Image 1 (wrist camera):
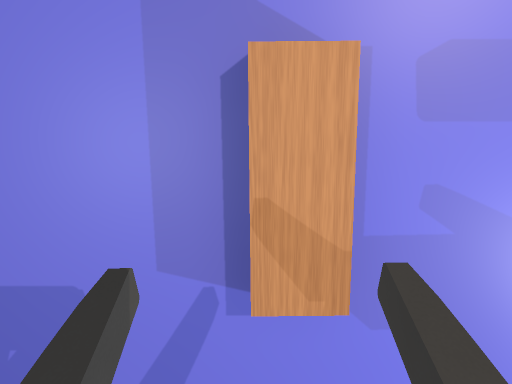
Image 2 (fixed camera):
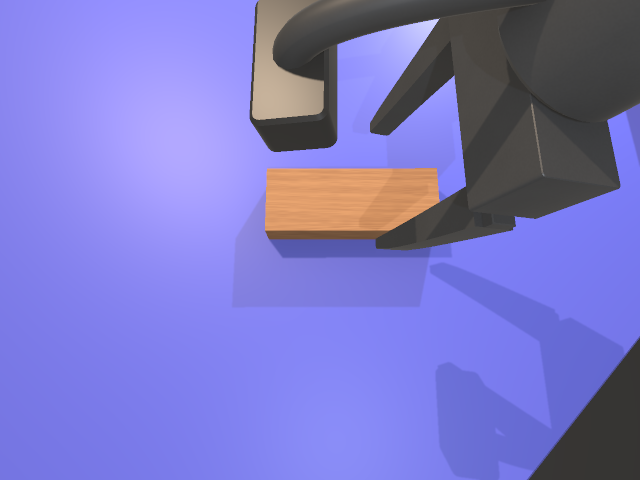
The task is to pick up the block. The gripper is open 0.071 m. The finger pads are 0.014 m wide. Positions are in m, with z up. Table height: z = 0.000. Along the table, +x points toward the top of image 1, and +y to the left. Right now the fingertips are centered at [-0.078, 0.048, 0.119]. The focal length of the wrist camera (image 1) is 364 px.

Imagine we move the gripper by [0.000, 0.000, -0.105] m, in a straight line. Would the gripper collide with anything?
Yes
